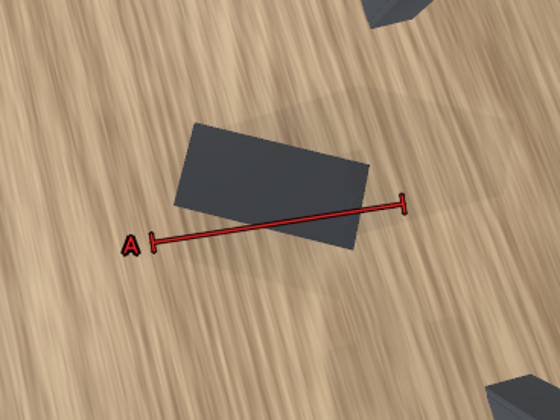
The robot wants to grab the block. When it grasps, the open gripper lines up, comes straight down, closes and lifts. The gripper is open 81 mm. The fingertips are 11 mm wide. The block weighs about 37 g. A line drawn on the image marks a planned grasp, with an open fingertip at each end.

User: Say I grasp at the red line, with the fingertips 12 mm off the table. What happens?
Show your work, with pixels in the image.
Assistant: Open fingertips: (152, 242) and (403, 204)
Way in: clear.
The fingers overlap it by 19 mm from their tips.
They meet a corner or a slope.
That's too steep for friction to hold.
Answer: It slips out as the fingers close.
